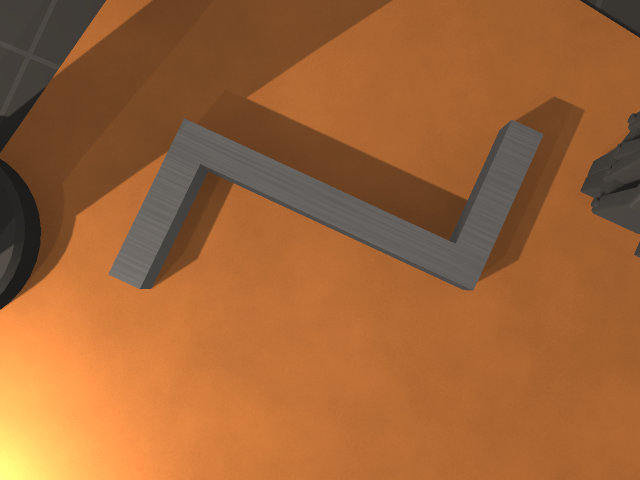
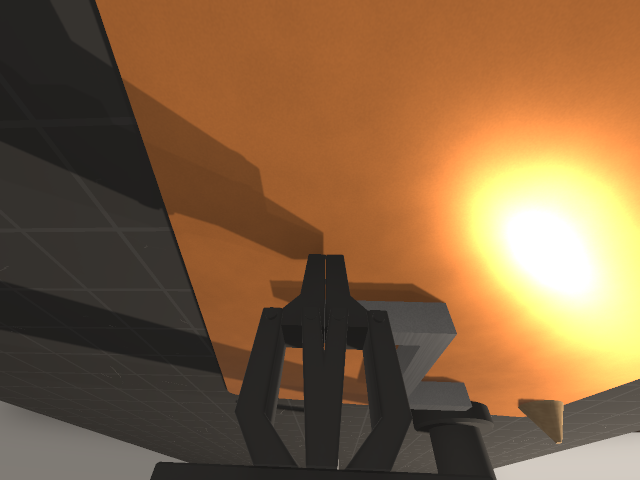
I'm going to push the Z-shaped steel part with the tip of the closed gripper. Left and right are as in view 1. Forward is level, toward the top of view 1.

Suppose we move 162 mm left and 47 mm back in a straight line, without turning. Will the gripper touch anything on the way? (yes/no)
yes
